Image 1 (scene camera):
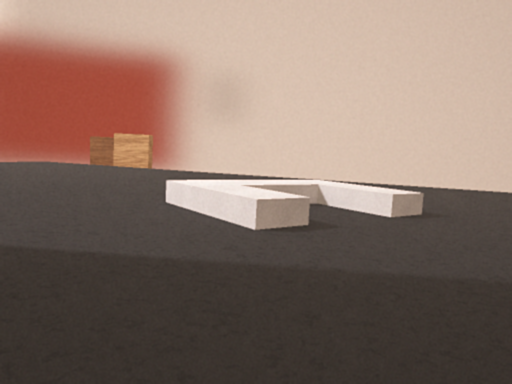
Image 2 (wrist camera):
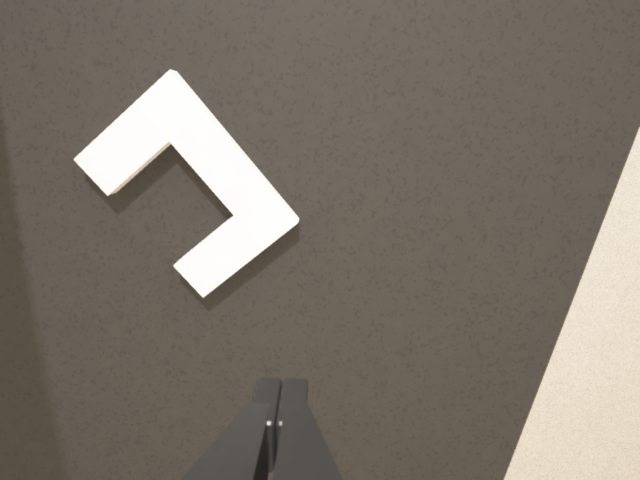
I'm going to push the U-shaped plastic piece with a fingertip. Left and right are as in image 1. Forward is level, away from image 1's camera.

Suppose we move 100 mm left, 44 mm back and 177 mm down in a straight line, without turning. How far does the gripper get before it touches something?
About 193 mm
